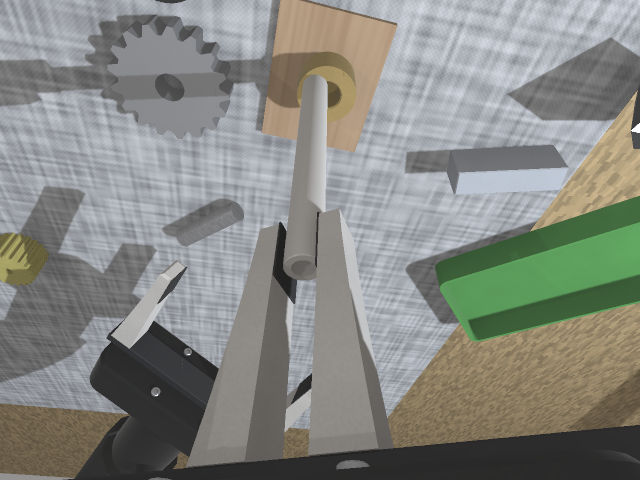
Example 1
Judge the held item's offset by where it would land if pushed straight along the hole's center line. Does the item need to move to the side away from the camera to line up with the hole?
Yes
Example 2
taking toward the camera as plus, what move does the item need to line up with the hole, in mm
-4 mm
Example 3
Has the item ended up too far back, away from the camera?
No
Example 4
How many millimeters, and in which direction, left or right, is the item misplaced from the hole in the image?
6 mm, left
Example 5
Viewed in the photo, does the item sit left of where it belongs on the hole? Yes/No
Yes
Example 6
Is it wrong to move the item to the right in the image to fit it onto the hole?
No
